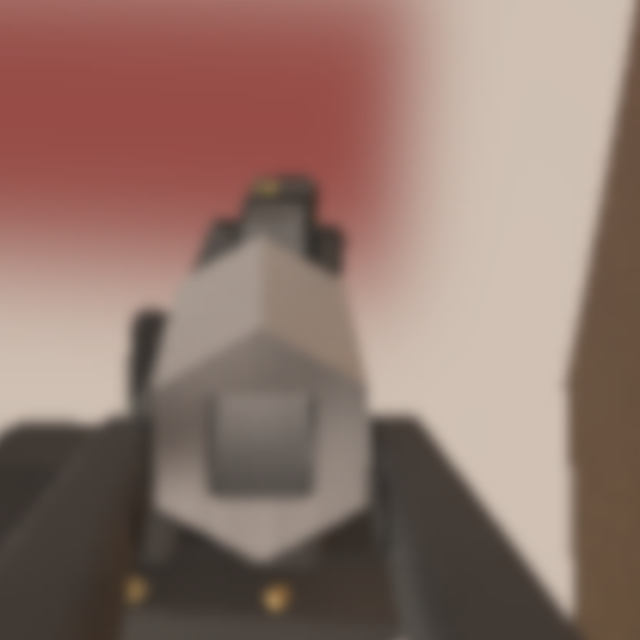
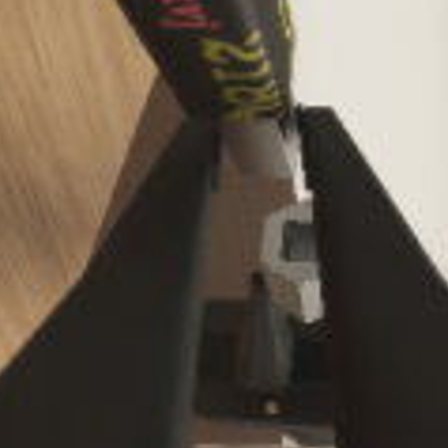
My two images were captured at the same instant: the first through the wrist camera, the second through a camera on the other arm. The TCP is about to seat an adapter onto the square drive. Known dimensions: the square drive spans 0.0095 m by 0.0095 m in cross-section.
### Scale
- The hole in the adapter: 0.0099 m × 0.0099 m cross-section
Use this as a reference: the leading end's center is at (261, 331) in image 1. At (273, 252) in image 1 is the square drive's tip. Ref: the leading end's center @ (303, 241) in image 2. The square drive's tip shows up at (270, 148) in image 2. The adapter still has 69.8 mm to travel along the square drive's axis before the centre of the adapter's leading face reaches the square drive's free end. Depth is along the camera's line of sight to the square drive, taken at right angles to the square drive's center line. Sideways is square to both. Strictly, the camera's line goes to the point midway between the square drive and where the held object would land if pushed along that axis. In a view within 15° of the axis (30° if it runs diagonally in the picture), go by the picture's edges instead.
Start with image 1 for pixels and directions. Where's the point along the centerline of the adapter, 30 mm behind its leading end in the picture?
(261, 414)
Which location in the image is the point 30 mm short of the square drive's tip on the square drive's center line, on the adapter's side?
(266, 276)
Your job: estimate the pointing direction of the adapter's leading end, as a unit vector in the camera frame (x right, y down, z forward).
[0.00, -0.33, 0.94]
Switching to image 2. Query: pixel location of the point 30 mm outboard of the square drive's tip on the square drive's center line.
(289, 194)
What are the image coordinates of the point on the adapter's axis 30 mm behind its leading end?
(307, 275)
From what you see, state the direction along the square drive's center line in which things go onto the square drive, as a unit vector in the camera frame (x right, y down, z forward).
[-0.13, -0.33, -0.94]
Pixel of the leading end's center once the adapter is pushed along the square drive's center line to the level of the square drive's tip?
(265, 155)
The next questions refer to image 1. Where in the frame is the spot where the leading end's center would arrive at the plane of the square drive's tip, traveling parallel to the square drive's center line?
(278, 260)
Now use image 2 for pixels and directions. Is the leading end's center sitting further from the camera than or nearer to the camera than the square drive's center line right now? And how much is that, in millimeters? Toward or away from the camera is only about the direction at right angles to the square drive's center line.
Nearer, 1 mm
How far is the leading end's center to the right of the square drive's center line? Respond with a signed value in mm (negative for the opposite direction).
-1
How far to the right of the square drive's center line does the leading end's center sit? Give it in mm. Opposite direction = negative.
-1
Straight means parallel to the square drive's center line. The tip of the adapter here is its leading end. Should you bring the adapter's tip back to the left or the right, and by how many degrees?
The left, 5°
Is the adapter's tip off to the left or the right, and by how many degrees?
The right, 5°
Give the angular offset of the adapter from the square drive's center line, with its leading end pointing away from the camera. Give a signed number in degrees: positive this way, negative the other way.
4
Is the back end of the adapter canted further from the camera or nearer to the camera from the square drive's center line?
Nearer
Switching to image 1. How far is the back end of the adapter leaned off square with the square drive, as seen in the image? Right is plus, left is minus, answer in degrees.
2°
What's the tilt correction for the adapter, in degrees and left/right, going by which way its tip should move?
2° right
